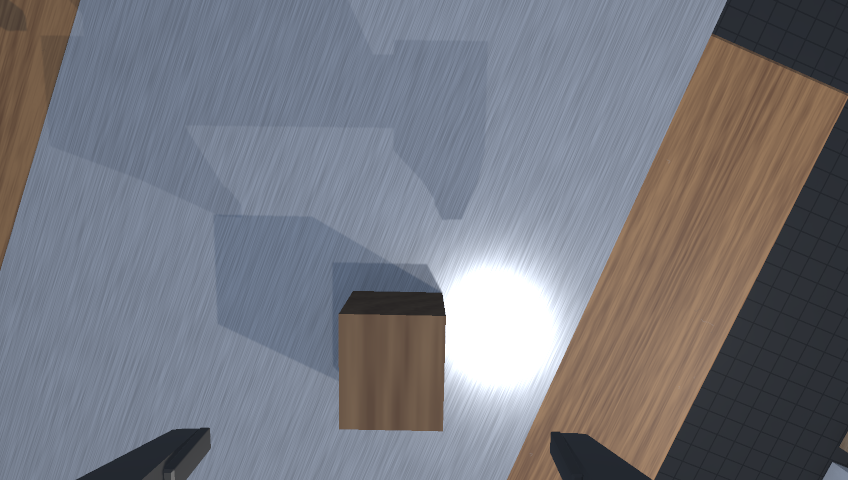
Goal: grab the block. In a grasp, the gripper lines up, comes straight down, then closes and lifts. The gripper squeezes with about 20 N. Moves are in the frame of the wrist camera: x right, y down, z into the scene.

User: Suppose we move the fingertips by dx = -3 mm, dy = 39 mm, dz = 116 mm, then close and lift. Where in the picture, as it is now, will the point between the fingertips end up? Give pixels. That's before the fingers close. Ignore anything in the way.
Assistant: (396, 421)

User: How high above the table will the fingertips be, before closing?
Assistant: 13 mm

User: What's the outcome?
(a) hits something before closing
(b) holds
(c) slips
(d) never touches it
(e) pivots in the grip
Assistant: d
